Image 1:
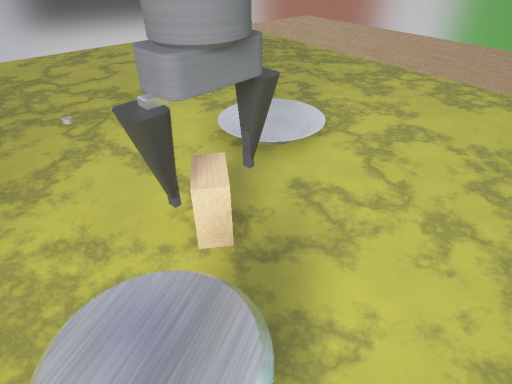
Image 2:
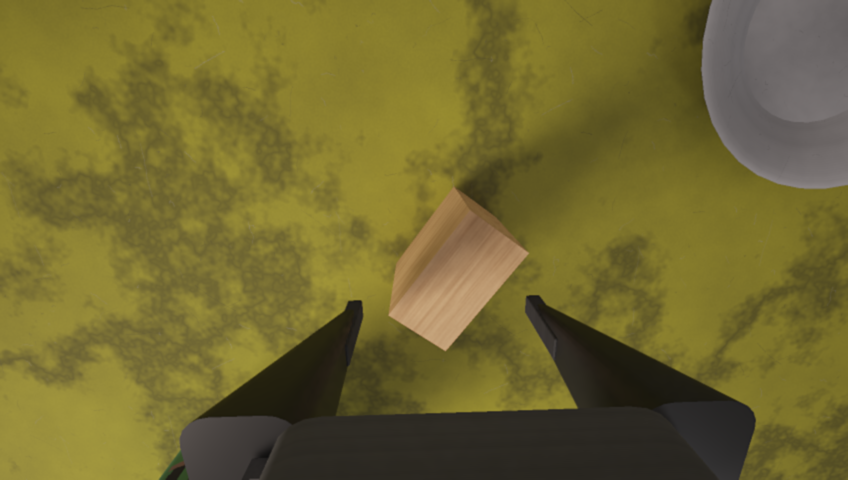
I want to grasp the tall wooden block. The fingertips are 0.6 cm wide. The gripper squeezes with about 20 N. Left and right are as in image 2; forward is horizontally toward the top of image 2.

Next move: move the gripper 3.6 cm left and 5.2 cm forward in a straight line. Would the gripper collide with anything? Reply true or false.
true
